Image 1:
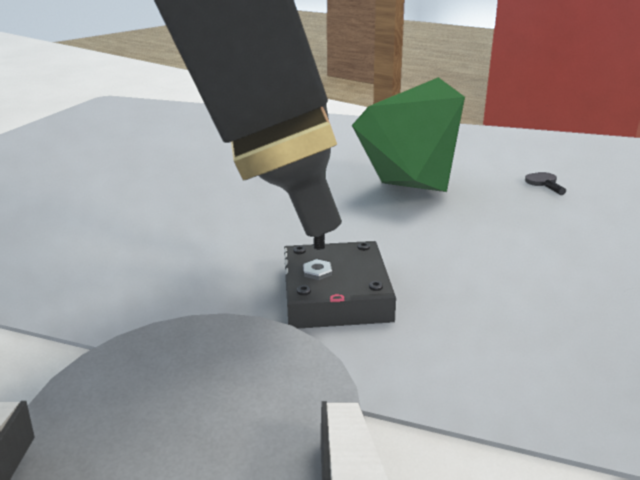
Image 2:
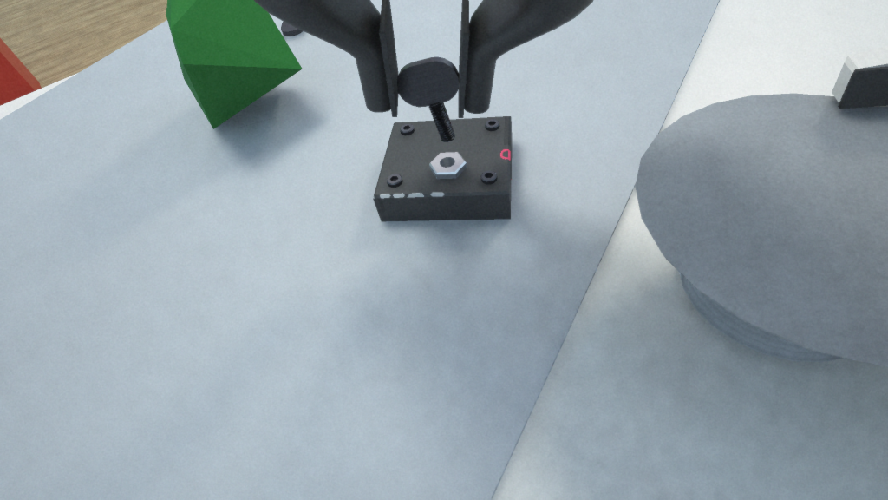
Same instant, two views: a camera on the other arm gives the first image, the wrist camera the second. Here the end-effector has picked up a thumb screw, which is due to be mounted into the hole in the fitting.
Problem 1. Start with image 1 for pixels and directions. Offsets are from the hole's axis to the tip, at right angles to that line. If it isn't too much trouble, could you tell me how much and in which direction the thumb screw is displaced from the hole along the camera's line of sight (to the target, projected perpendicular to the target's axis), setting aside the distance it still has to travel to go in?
1.3 mm toward the camera
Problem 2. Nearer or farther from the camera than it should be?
nearer
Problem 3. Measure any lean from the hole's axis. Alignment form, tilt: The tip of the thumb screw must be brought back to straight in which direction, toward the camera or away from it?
The tip must be brought back 10° away from the camera.
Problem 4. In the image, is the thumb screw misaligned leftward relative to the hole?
No
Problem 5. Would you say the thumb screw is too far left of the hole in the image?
No
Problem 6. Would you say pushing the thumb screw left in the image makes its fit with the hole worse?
No
